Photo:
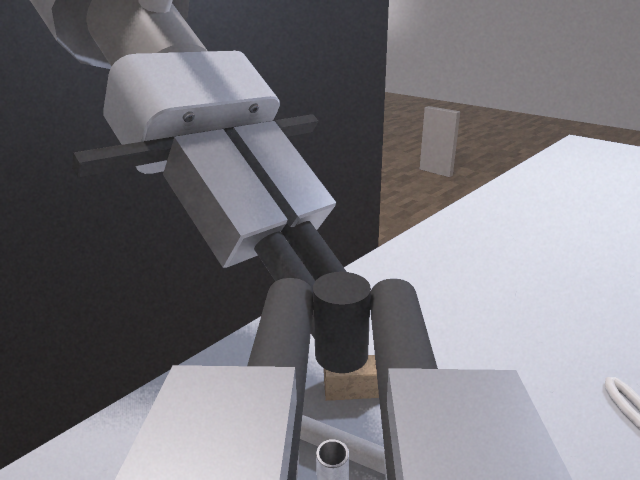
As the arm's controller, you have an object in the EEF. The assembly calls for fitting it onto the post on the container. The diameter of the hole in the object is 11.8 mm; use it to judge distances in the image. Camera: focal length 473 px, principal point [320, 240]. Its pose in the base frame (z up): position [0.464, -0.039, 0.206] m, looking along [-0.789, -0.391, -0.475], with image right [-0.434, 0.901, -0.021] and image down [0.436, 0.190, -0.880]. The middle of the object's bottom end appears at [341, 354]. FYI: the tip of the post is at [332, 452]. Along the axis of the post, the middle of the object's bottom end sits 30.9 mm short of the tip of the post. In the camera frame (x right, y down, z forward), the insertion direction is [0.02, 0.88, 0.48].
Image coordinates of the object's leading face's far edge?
[341, 337]

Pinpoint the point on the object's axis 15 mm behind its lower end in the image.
[341, 313]

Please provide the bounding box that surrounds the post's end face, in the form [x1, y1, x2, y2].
[316, 439, 349, 467]

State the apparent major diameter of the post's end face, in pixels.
33 px

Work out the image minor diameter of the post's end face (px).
29 px

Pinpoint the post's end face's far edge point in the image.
[332, 438]

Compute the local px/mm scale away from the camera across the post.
2.8

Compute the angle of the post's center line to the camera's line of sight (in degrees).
37 degrees

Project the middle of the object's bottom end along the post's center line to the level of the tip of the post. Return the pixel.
[341, 427]

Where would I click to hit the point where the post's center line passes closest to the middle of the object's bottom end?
[331, 378]

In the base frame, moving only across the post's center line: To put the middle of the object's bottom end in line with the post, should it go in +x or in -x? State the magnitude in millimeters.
+x, 9.9 mm

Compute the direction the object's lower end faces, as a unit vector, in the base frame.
[0.00, 0.00, -1.00]

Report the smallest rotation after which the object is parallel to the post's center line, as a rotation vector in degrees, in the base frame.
[0, 0, 0]

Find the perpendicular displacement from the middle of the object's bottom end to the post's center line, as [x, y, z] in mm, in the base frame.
[9.9, 1.3, 0.0]

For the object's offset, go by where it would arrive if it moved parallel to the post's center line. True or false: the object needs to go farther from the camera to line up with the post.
False

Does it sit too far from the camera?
Yes.
